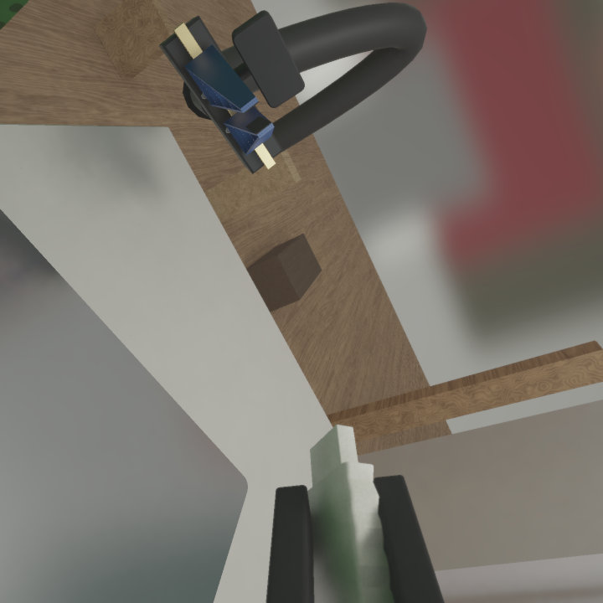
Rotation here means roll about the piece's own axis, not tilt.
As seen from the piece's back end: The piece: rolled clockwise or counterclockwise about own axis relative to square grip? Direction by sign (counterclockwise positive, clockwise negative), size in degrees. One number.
-31.0
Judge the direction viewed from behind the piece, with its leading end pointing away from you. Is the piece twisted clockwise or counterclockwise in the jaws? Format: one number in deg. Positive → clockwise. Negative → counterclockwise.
31.0
